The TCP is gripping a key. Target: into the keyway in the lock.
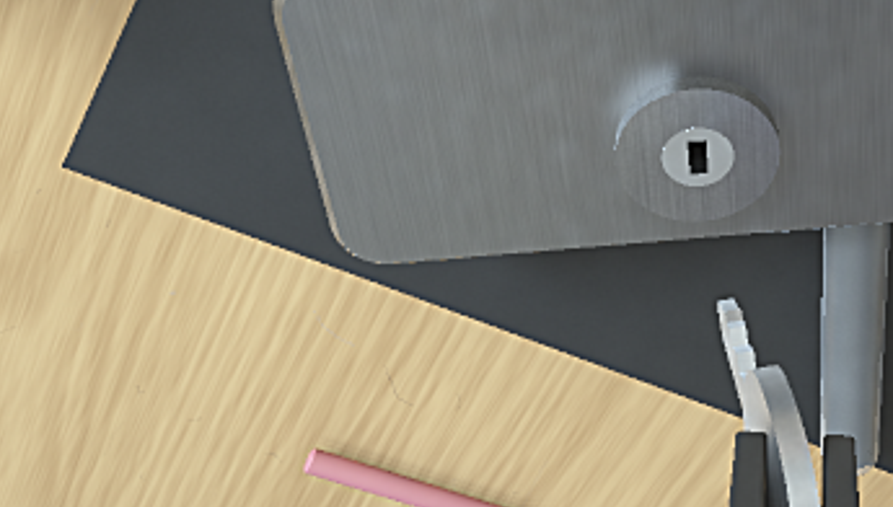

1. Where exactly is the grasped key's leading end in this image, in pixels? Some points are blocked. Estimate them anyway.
[726, 304]
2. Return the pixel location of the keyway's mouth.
[697, 157]
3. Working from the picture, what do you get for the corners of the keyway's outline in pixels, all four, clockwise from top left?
[687, 141], [705, 139], [708, 173], [689, 174]
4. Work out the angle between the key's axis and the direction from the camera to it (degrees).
42.9
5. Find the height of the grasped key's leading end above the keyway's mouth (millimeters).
24.0
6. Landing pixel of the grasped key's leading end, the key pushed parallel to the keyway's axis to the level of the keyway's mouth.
[719, 197]
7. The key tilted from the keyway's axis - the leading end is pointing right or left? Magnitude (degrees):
9.0 degrees left
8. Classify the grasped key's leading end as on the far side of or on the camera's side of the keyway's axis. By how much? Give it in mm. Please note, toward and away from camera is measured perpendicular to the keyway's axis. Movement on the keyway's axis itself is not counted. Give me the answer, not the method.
9.1 mm to the far side
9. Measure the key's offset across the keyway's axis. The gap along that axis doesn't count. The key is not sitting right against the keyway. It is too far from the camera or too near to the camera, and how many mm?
Too far from the camera, by 9.1 mm.
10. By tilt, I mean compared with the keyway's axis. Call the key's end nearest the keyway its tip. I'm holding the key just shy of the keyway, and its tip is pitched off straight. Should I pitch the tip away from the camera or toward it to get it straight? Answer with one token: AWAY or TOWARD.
TOWARD
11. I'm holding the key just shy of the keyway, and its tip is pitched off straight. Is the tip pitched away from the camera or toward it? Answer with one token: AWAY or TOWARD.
AWAY
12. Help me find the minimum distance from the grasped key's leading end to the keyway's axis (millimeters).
9.7
